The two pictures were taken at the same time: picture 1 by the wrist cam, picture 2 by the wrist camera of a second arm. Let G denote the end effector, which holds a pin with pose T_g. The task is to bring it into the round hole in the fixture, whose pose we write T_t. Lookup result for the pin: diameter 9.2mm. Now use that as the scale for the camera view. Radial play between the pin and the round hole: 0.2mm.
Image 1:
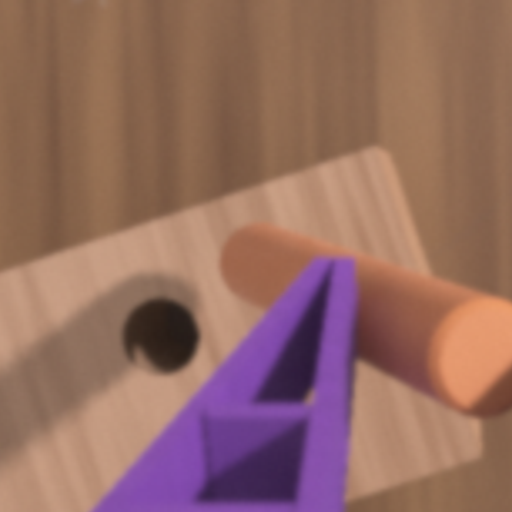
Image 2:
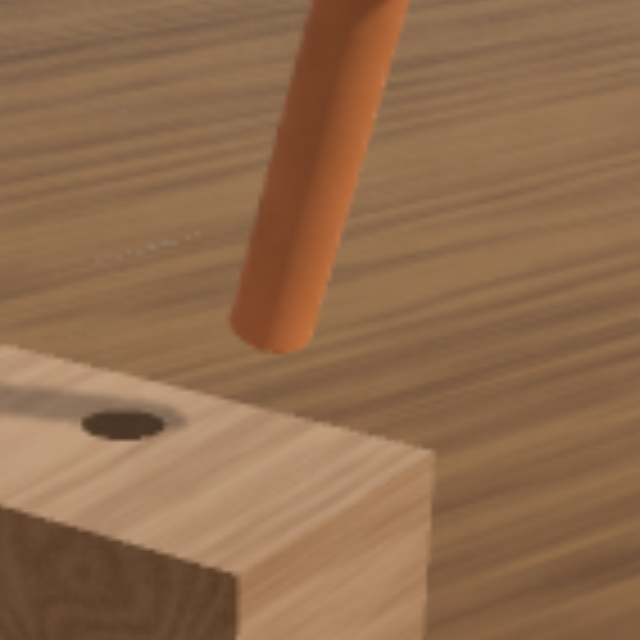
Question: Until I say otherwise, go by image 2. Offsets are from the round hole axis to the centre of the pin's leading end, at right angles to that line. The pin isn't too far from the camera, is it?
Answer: No, it isn't.
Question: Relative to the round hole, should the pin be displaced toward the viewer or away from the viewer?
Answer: Away from the viewer
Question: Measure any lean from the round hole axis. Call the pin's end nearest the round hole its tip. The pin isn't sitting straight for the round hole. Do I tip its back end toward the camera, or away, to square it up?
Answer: Away
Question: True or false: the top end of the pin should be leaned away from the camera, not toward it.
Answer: True
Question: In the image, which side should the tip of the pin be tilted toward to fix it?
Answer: Right
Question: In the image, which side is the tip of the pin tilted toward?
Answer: Left
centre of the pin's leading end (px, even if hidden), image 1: (258, 262)
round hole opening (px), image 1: (161, 336)
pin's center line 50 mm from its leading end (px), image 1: (402, 323)
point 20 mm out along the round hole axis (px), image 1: (127, 352)
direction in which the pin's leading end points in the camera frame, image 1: [-0.36, -0.10, 0.93]
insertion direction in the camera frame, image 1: [0.00, -0.03, 1.00]
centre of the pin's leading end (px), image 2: (269, 330)
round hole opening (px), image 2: (123, 424)
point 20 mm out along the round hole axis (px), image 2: (124, 254)
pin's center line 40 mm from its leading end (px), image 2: (356, 12)
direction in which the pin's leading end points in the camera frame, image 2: [-0.15, 0.73, 0.67]
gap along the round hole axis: 13.1 mm
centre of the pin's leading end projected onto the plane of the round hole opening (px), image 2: (265, 442)
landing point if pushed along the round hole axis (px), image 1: (271, 257)
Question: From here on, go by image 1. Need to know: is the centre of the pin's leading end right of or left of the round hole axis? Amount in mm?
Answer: right, 13.4 mm
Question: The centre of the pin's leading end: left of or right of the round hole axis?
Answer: right
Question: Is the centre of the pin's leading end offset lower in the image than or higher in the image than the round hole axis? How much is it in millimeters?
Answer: higher, 9.7 mm
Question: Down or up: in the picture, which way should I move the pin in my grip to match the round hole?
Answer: down
